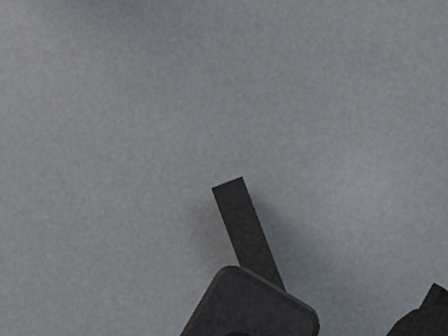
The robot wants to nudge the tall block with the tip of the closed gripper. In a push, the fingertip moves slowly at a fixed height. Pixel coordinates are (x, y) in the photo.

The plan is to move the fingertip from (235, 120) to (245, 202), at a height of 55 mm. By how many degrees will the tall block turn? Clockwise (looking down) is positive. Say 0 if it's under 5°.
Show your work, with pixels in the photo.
In the photo, it goes mostly down.
The center of mass is at (251, 242).
The push's line passes through the center of mass.
Pushing down, through the center of mass, slides it with almost no turn.
Answer: 0
